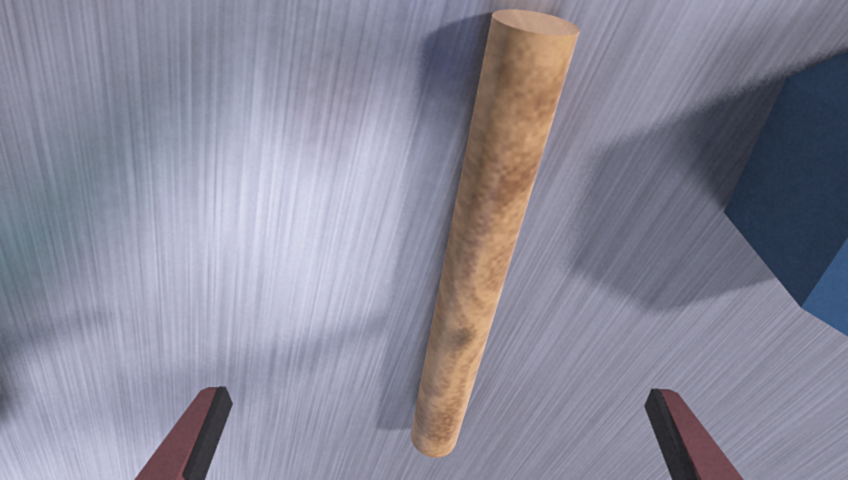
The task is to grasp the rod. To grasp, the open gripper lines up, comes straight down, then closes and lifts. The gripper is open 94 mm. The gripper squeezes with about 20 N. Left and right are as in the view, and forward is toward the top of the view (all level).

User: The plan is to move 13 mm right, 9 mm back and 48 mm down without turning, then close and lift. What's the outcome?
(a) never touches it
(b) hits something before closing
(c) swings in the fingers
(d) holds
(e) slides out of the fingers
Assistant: d
